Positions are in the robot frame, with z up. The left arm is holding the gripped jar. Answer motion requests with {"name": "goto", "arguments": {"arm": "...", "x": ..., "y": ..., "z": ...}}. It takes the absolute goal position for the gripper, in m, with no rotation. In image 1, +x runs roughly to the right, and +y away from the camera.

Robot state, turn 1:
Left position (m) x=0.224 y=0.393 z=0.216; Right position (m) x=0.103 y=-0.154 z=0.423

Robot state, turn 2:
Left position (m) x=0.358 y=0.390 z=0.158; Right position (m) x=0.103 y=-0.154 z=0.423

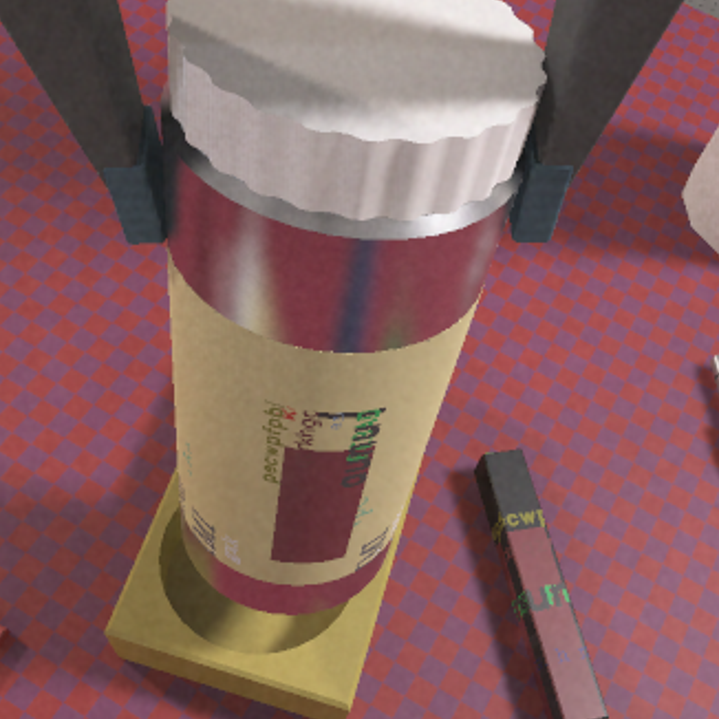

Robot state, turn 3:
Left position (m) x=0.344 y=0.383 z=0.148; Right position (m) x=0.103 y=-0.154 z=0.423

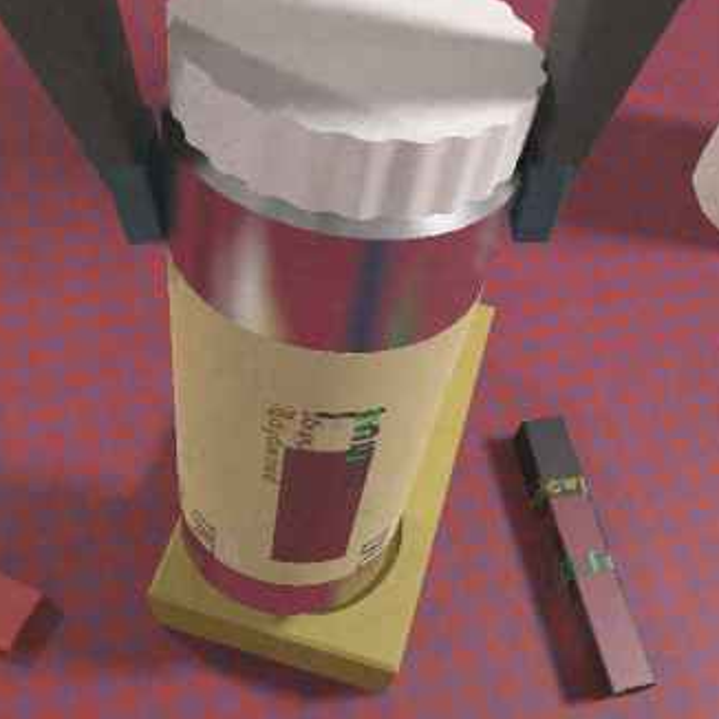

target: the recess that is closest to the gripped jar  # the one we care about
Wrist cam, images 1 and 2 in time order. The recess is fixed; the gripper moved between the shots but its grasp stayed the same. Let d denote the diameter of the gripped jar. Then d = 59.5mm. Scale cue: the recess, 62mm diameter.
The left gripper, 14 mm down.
{"name": "goto", "arguments": {"arm": "left", "x": 0.344, "y": 0.383, "z": 0.134}}
